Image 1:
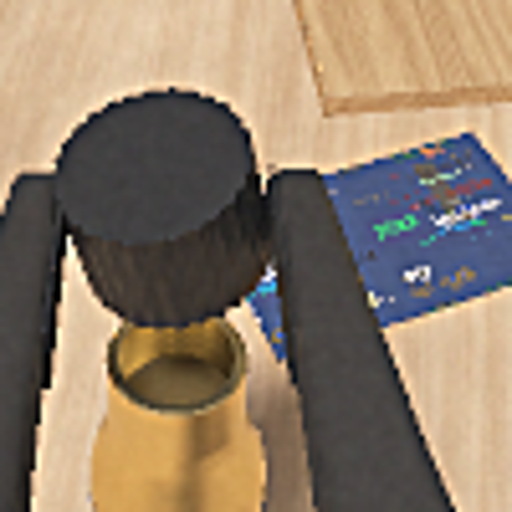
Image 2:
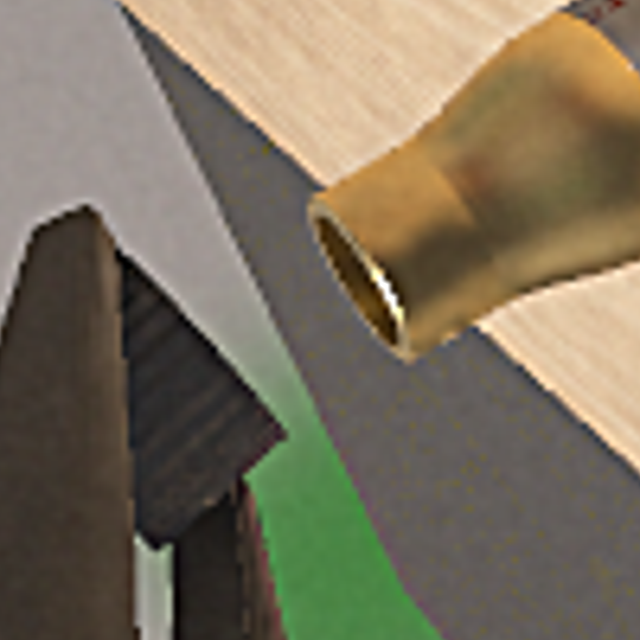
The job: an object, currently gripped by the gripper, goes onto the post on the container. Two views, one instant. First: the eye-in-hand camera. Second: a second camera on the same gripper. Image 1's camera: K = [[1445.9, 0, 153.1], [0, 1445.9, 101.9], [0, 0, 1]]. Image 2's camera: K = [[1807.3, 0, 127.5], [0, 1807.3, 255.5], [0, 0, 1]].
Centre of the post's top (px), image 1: (176, 355)
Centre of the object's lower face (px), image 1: (178, 250)
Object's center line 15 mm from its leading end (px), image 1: (157, 181)
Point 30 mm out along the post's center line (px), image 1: (175, 217)
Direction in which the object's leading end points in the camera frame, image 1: [0.20, 0.68, 0.70]
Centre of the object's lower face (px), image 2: (203, 343)
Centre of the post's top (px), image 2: (357, 281)
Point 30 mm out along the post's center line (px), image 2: (119, 424)
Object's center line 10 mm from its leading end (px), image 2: (136, 404)
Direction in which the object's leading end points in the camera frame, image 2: [0.74, -0.67, 0.05]
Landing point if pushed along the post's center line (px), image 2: (337, 263)
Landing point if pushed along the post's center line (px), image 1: (179, 327)
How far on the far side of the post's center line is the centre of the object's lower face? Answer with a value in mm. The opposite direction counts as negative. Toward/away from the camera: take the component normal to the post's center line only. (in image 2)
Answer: 4.5
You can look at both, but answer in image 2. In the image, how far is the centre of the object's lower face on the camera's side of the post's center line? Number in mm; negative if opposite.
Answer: -4.5
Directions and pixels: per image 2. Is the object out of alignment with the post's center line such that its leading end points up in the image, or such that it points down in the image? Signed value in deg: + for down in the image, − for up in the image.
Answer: -11
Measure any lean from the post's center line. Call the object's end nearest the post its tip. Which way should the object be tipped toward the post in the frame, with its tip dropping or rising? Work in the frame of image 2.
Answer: dropping
